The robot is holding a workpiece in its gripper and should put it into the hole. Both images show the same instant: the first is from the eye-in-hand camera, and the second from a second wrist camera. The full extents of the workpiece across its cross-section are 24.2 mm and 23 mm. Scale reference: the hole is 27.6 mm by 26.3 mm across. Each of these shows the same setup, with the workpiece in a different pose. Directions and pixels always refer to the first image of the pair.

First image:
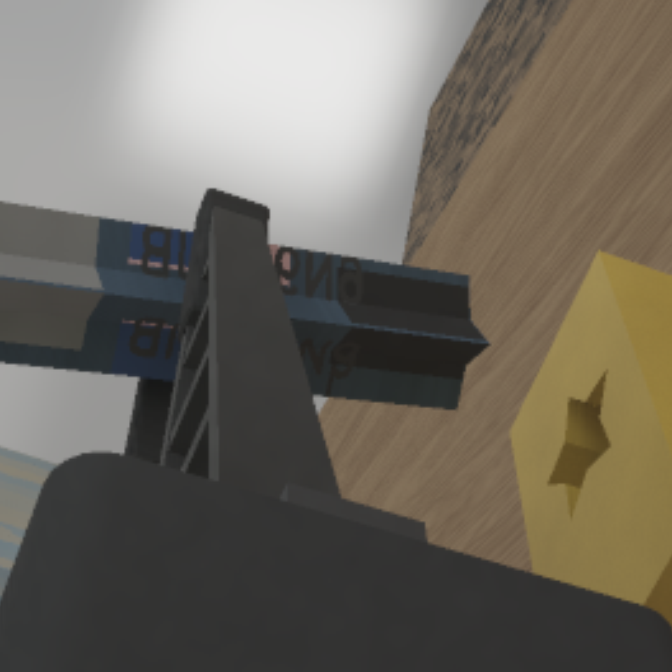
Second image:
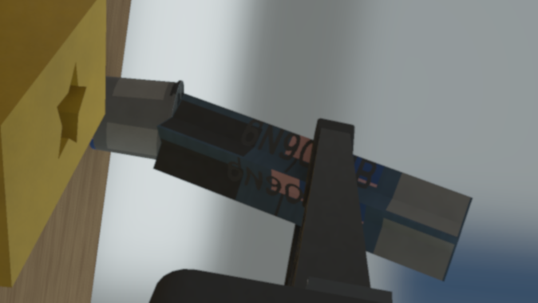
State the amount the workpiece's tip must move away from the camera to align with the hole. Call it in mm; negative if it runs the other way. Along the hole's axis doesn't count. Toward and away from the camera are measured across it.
-2
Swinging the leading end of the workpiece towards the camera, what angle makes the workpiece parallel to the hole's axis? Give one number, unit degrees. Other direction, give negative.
19.0
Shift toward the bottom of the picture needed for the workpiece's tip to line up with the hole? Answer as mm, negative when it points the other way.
10
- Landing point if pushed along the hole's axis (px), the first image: (590, 387)
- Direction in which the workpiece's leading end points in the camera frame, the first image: [0.90, 0.18, 0.41]

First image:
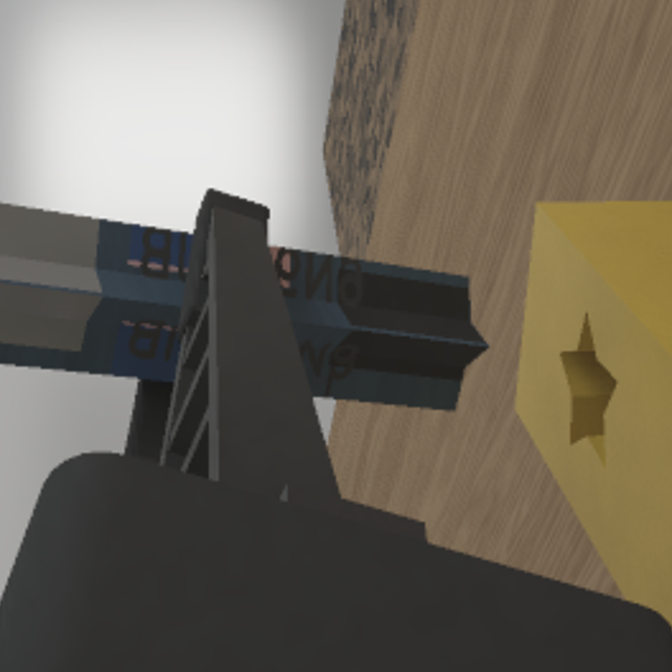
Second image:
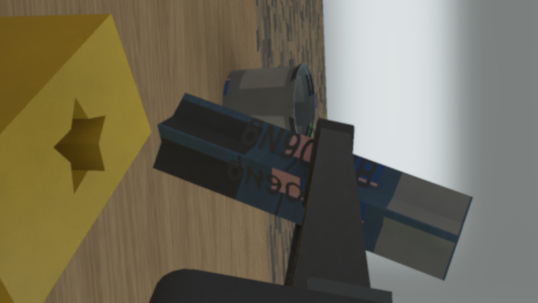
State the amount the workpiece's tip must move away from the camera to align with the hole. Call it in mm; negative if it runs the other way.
-8
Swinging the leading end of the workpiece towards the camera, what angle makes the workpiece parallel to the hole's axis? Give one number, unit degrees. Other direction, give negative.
17.8
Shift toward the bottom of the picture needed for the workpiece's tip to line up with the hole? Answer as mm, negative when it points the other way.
10
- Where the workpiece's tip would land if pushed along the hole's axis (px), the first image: (566, 338)
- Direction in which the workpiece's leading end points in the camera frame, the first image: [0.90, 0.18, 0.41]
